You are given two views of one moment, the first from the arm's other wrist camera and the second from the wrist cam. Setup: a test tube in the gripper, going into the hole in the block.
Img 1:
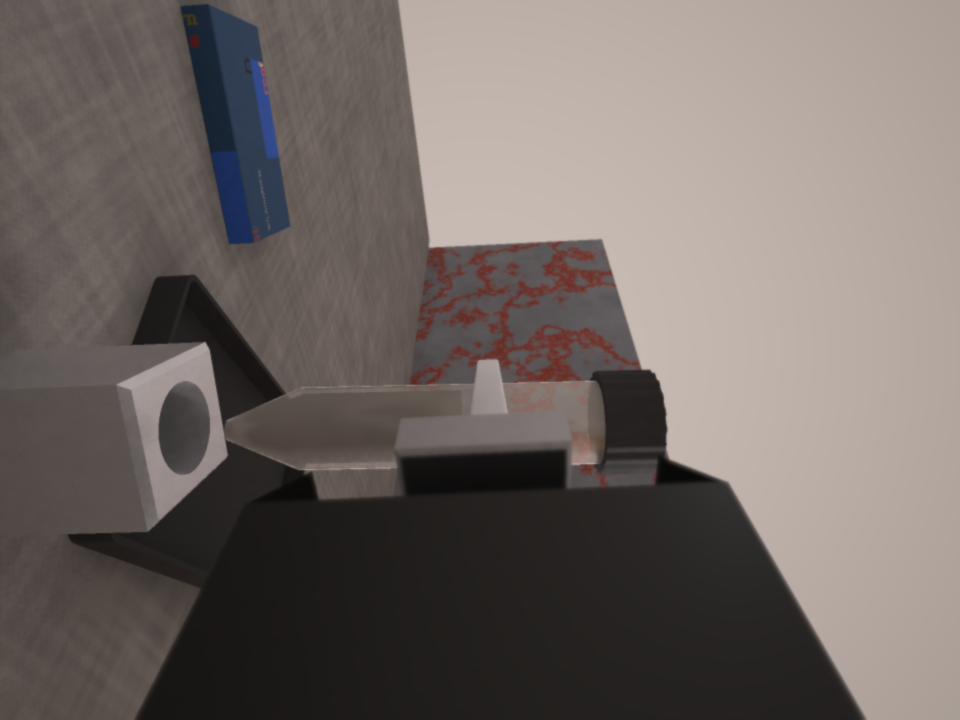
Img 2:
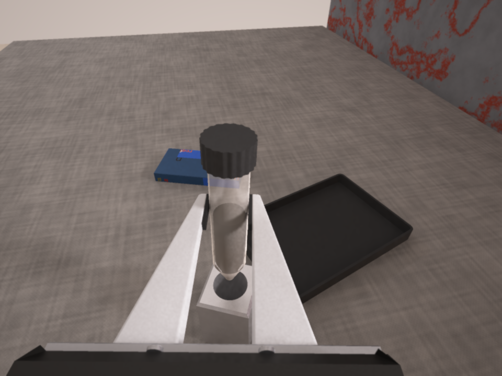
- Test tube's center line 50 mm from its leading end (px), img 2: (229, 227)
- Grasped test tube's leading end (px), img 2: (229, 277)
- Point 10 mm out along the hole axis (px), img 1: (222, 426)
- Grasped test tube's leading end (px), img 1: (228, 430)
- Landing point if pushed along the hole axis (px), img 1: (182, 431)
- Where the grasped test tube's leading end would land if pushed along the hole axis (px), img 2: (230, 286)
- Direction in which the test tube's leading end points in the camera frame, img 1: [-1.00, 0.02, 0.01]
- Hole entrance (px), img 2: (230, 284)
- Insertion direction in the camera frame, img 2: [-0.01, 0.76, 0.65]
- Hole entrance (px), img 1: (186, 427)
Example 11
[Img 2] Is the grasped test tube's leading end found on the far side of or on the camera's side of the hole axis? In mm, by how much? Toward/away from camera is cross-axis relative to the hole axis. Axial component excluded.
Camera's side, 2.0 mm
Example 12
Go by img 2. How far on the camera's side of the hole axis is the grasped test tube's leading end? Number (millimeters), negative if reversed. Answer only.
2.0
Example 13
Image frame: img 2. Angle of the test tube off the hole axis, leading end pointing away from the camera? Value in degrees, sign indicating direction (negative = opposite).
-1
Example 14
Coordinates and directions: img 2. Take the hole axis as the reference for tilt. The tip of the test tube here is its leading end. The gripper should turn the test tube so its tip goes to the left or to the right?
So the tip goes to the right.
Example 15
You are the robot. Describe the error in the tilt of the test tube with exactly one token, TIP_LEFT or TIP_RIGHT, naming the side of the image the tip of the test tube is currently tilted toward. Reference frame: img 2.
TIP_LEFT
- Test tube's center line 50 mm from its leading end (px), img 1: (417, 425)
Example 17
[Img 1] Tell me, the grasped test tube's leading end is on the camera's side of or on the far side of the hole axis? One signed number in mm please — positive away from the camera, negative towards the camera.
-1.7
